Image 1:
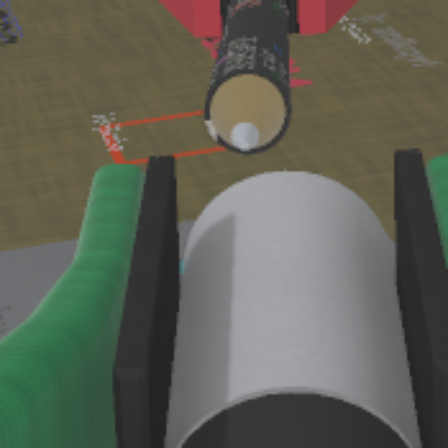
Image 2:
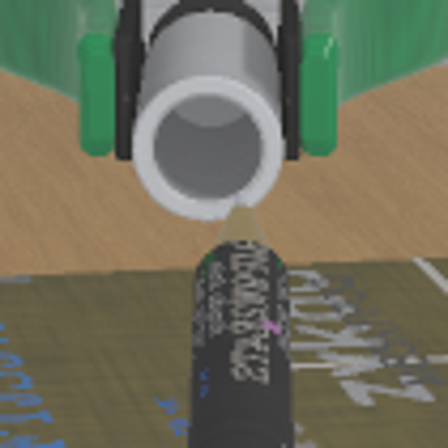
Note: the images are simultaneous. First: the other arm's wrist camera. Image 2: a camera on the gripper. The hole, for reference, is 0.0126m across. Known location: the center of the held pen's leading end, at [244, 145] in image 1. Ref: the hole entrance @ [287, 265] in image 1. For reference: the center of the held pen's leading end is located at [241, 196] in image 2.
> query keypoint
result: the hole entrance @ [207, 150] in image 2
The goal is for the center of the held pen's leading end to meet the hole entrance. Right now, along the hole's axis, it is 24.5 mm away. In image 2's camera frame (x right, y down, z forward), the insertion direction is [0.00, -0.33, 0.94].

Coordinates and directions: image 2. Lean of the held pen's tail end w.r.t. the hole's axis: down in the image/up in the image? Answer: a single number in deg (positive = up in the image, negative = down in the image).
-11
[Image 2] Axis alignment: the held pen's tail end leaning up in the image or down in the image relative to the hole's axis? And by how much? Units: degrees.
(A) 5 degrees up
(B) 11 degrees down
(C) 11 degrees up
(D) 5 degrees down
B
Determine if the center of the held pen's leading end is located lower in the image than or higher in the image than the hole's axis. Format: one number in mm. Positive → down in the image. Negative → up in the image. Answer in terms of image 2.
-1.4
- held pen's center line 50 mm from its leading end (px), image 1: [252, 70]
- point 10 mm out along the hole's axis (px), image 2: [206, 173]
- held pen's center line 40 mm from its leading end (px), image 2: [241, 387]
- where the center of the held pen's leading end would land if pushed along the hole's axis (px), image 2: [241, 138]
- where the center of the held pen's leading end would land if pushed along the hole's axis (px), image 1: [240, 250]
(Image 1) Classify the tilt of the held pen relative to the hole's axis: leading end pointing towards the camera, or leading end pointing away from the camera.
towards
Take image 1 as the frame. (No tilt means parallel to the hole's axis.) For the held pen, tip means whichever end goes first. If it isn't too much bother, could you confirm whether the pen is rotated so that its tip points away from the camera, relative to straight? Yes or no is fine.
No
